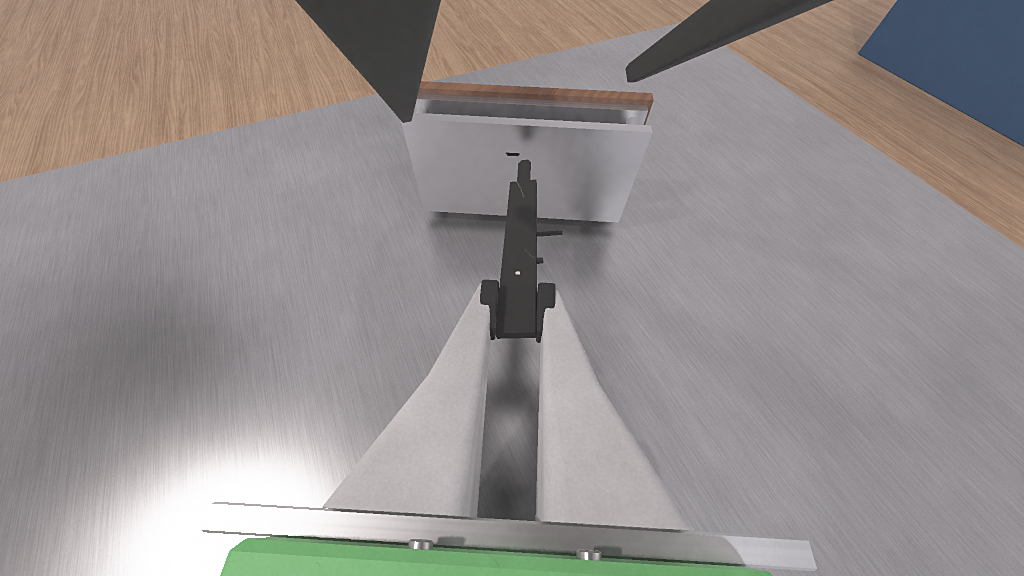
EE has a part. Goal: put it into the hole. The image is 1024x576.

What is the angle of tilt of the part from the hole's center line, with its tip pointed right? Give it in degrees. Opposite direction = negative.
-1

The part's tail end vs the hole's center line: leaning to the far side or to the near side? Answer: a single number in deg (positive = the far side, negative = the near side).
0

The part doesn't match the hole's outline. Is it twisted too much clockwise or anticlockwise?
anticlockwise

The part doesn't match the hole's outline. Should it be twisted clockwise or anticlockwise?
clockwise

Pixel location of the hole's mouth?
(512, 154)

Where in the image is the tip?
(524, 160)

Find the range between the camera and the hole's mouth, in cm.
18.0 cm

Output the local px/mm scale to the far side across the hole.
1.8

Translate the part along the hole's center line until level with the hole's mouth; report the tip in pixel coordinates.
(525, 150)
